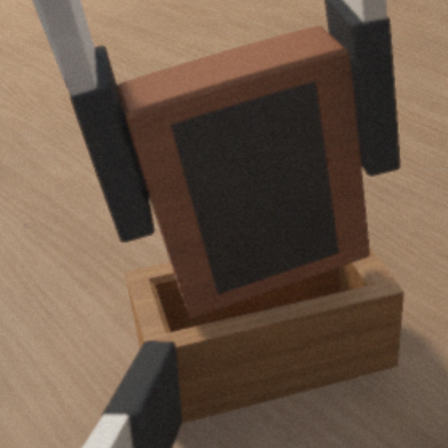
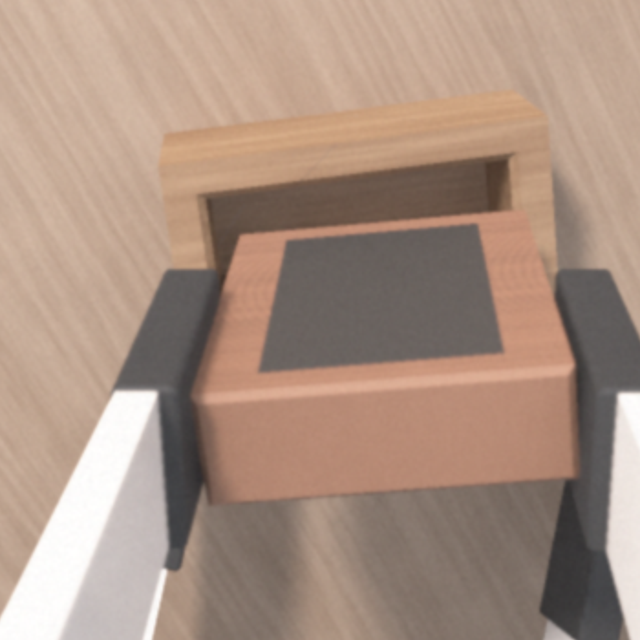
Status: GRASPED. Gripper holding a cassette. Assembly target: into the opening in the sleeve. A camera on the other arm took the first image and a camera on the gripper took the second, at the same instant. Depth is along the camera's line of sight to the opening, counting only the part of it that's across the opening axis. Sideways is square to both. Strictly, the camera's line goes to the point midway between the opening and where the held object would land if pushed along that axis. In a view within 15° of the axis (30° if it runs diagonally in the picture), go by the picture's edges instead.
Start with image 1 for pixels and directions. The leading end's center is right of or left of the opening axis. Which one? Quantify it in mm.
Right, 3.2 mm
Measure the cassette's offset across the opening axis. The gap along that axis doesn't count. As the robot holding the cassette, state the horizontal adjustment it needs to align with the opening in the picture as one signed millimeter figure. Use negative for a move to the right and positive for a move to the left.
+3.2 mm
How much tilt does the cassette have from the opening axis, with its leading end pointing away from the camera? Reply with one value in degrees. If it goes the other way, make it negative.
5
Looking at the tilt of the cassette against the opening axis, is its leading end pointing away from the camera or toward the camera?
Away
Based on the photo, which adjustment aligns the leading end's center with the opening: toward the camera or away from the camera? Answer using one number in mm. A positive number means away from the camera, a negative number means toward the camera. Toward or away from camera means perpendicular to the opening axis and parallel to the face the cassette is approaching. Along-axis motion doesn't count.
2.4
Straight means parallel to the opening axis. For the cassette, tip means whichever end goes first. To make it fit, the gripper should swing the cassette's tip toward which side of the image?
Left
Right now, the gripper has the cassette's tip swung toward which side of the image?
Right
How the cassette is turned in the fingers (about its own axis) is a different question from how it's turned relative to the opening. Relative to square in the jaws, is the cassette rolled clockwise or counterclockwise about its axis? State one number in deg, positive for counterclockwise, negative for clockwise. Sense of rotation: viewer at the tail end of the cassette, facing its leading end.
5
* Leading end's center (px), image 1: [272, 270]
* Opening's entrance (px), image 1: [259, 281]
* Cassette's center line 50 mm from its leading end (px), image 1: [233, 86]
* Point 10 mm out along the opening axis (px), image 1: [257, 247]
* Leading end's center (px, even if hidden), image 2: [386, 265]
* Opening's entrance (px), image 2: [365, 239]
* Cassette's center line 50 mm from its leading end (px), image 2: [386, 419]
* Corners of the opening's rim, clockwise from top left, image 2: [205, 200], [510, 160], [519, 276], [222, 317]
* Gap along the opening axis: 4.8 mm
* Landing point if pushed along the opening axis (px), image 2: [382, 255]
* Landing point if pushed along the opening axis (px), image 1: [273, 286]
